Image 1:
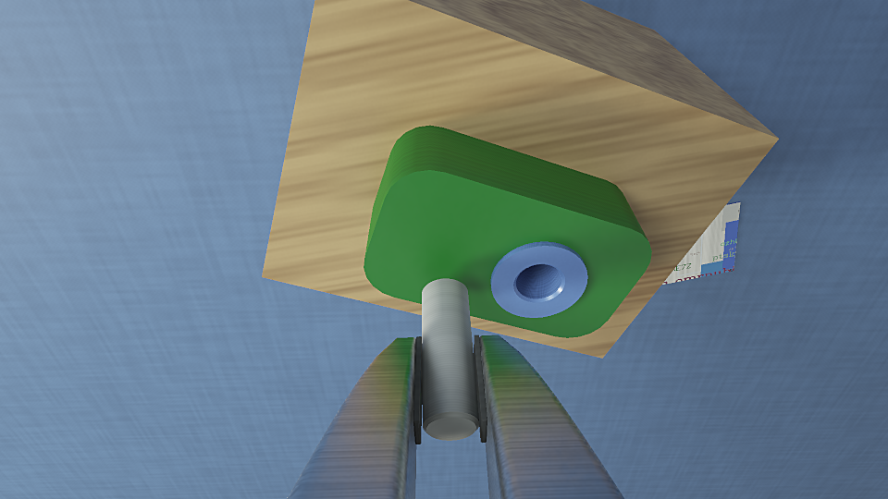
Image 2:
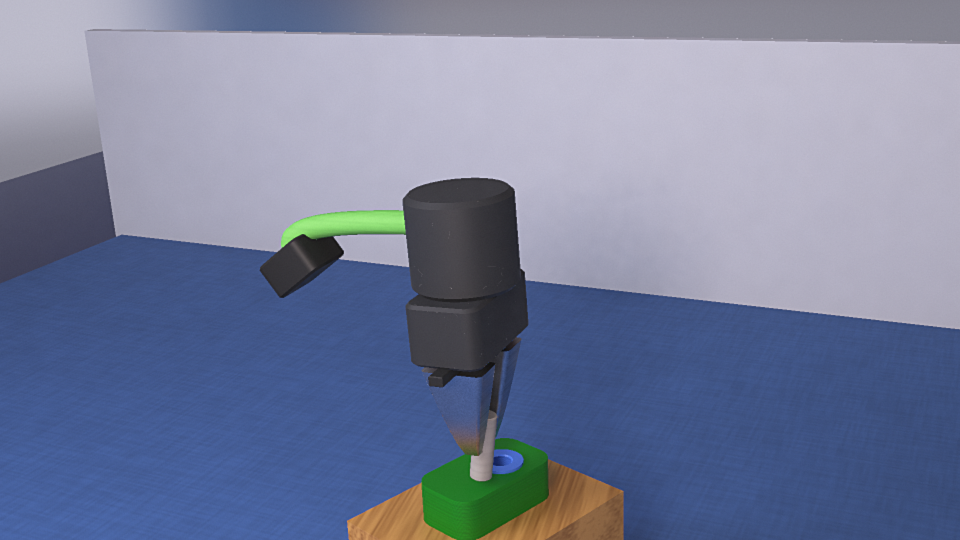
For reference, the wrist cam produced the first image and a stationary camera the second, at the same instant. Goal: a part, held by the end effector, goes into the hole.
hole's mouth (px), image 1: (539, 283)
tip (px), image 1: (444, 291)
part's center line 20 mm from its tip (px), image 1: (447, 350)
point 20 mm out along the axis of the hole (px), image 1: (551, 334)
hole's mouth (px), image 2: (500, 460)
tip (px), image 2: (480, 476)
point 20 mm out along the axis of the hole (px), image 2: (499, 431)
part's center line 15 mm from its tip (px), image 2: (482, 454)
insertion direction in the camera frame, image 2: [0.04, 0.95, 0.32]
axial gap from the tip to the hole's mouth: 3.2 mm
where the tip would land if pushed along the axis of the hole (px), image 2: (481, 481)
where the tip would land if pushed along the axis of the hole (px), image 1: (444, 284)

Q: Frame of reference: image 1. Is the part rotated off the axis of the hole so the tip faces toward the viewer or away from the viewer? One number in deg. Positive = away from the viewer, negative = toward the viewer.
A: -7

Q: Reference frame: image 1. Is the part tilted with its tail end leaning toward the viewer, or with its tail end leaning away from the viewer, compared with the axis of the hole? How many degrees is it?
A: 7° away

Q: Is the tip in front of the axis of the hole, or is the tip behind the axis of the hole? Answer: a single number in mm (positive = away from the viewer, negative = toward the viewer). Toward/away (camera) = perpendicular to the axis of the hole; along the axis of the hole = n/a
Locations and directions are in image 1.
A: -4.4

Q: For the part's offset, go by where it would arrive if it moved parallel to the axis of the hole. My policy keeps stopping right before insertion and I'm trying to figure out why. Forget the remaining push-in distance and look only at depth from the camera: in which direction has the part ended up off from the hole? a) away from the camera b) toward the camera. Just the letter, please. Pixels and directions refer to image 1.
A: b

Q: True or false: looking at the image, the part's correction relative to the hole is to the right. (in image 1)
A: True

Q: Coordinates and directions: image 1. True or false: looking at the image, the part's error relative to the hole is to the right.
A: False
